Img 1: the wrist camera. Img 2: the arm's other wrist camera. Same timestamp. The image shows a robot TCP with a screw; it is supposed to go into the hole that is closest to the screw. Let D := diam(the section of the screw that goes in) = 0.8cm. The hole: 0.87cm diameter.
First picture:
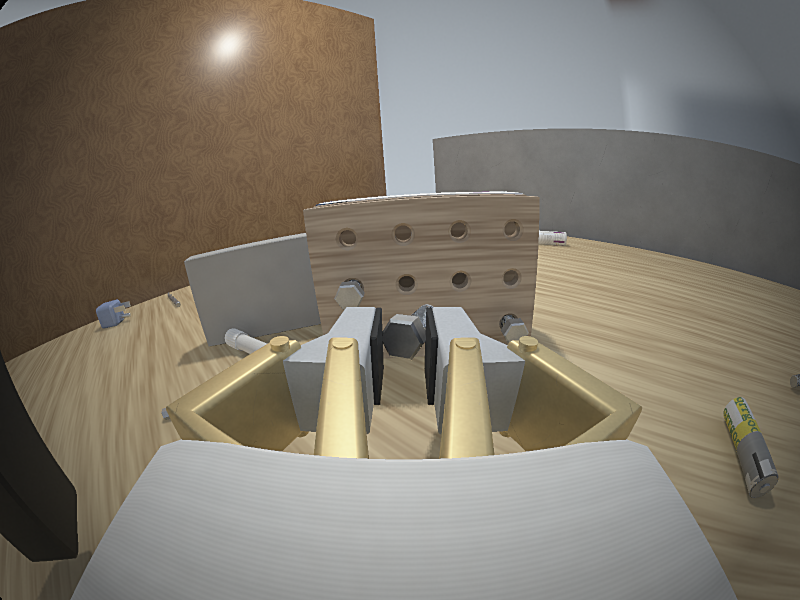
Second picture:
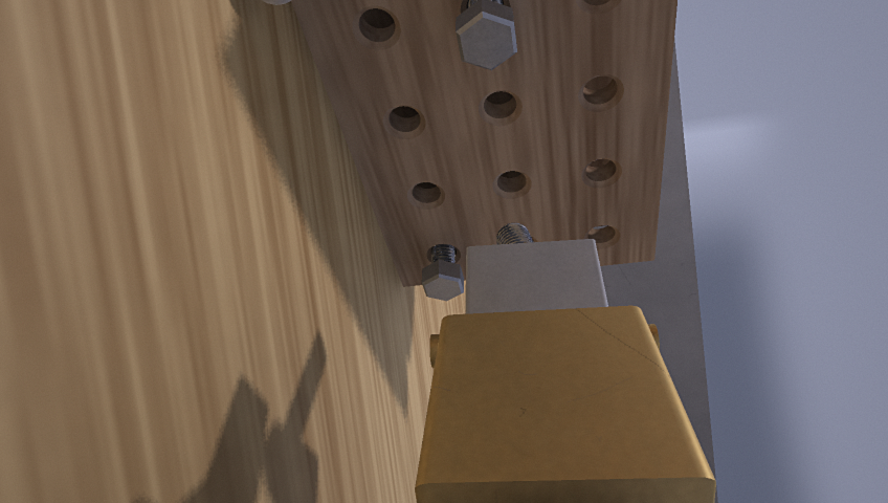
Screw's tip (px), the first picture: [427, 313]
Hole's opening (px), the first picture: [406, 284]
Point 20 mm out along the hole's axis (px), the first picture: [406, 298]
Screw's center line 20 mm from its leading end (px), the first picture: [412, 328]
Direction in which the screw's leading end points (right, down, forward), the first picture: [0.33, -0.22, 0.92]
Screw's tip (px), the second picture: [512, 237]
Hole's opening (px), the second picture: [500, 108]
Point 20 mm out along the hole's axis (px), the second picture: [503, 158]
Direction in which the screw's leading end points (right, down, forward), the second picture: [-0.08, -0.48, 0.87]
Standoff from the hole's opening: 38 mm
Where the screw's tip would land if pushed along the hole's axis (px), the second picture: [504, 132]
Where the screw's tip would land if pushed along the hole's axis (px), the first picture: [422, 283]
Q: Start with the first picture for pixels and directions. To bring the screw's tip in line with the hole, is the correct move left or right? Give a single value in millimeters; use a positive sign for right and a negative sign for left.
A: -8
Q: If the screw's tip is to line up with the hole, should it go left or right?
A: Left
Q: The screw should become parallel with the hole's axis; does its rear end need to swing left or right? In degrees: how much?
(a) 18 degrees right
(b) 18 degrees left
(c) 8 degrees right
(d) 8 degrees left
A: a
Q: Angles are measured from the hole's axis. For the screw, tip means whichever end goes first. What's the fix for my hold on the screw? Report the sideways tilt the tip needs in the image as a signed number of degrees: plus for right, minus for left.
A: -18°
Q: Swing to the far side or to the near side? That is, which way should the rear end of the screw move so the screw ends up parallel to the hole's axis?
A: Far side
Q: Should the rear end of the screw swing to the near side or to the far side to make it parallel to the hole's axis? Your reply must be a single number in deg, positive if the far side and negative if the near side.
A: 11
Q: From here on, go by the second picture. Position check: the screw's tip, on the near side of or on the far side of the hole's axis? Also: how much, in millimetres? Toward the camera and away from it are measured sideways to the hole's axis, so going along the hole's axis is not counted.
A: 8 mm to the far side
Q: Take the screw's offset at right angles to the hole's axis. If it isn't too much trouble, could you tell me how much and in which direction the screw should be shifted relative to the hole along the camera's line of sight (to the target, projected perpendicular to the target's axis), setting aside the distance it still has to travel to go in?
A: 8 mm toward the camera
